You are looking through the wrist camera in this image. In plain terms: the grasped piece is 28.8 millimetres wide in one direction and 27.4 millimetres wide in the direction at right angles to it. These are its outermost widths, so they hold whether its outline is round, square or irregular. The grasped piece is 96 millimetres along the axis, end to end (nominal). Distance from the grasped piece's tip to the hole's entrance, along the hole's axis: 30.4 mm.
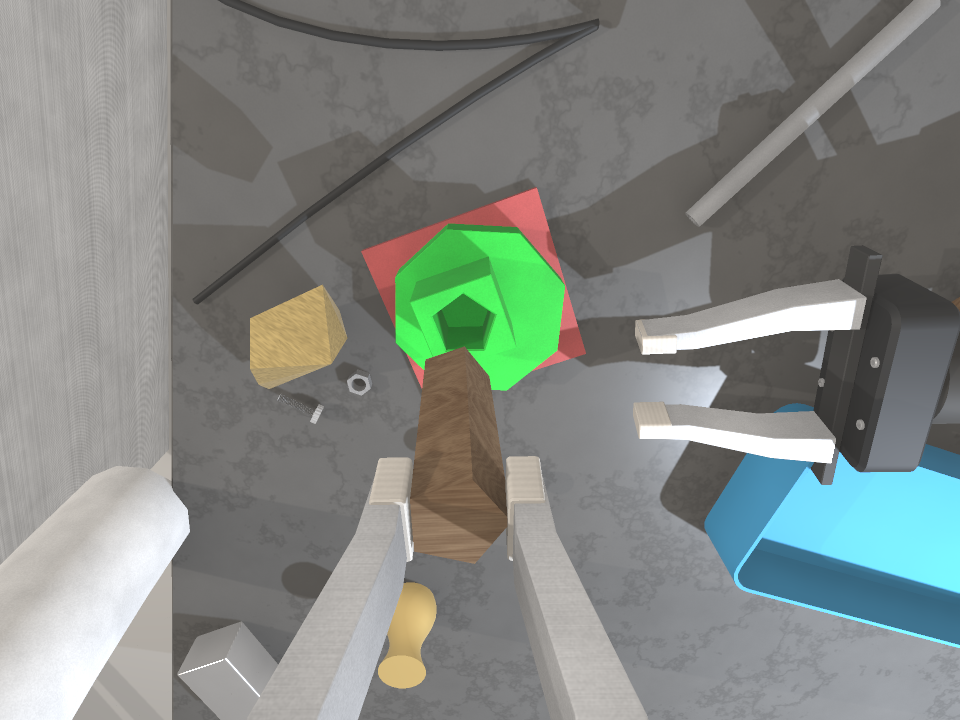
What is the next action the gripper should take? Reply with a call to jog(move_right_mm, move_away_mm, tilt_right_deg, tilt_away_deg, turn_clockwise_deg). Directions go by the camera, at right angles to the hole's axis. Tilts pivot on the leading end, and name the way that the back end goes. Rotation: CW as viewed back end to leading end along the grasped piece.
jog(3.0, -13.1, -2, 1, -19)

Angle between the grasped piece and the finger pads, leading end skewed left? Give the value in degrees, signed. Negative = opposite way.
+3

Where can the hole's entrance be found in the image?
(464, 325)

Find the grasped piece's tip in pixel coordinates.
(454, 377)

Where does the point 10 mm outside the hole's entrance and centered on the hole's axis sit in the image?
(463, 332)

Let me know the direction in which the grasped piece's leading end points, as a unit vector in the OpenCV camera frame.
[-0.05, -0.39, 0.92]

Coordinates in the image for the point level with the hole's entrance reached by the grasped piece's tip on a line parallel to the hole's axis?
(456, 350)

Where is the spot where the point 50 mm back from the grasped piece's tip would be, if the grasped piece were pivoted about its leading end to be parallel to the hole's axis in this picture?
(450, 438)

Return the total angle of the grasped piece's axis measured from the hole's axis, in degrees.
2°
